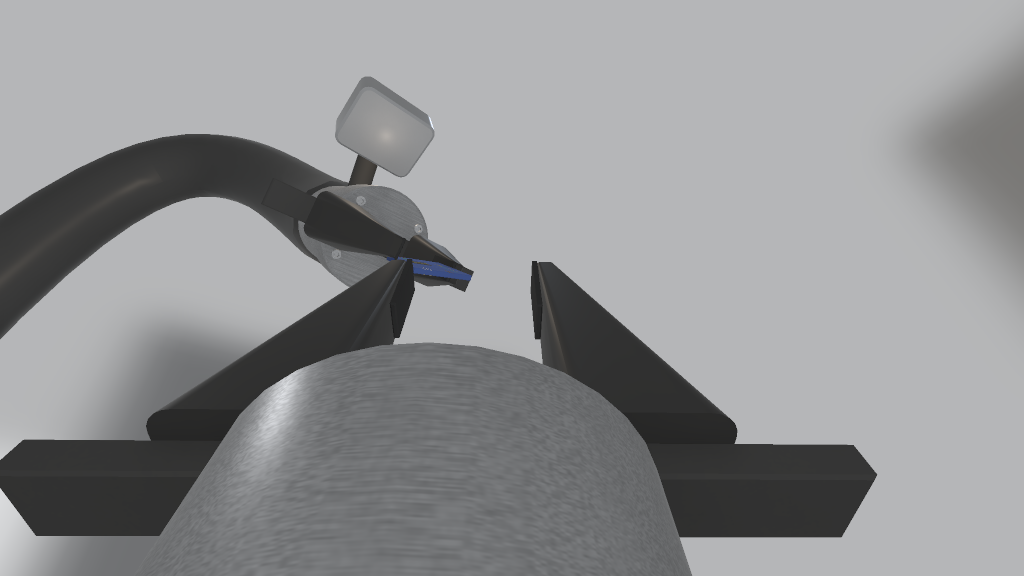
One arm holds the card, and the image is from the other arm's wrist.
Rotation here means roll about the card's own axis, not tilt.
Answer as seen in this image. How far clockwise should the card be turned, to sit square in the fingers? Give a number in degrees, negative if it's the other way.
15
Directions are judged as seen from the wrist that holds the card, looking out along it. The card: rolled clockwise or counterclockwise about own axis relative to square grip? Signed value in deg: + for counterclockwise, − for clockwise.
-15
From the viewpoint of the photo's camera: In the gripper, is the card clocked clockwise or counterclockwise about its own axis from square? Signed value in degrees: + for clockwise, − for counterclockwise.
-15
